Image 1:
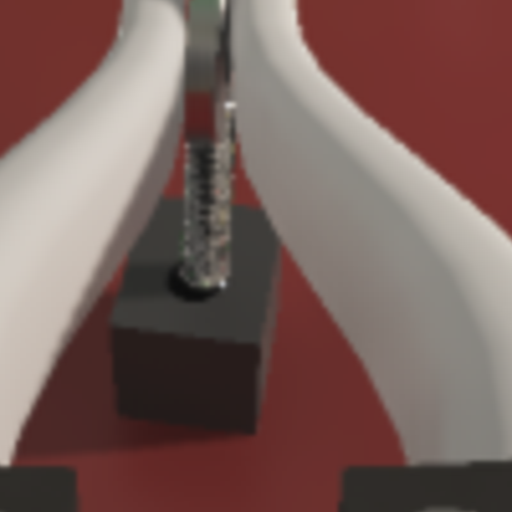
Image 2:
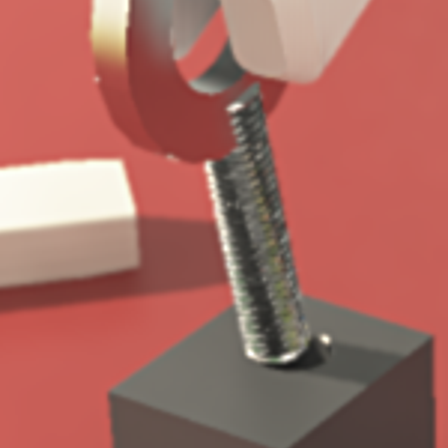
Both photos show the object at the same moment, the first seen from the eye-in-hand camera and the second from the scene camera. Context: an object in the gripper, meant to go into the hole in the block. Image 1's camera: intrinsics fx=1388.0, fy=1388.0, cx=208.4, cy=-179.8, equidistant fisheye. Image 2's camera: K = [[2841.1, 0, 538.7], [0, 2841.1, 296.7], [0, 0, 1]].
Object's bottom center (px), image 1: (204, 275)
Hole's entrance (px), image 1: (193, 280)
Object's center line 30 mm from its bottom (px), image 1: (213, 78)
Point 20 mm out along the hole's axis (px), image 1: (192, 174)
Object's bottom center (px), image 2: (277, 343)
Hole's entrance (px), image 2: (294, 350)
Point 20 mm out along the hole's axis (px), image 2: (284, 151)
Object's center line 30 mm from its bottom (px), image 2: (219, 66)
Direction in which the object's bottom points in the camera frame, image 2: [0.11, 0.78, 0.61]
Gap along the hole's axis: 1 mm
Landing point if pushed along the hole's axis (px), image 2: (278, 349)
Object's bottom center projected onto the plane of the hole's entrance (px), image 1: (204, 278)
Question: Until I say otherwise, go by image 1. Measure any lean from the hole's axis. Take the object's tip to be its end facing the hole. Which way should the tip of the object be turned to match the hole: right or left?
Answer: Right
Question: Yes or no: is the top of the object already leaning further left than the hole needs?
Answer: no
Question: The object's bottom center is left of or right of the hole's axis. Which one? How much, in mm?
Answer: Right, 1 mm
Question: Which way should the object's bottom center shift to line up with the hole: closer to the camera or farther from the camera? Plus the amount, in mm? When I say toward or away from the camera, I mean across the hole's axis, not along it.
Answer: 0 mm
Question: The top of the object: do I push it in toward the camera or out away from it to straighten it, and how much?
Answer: In toward the camera, 10.4 degrees
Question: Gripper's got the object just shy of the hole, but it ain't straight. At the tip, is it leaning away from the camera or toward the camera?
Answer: Toward
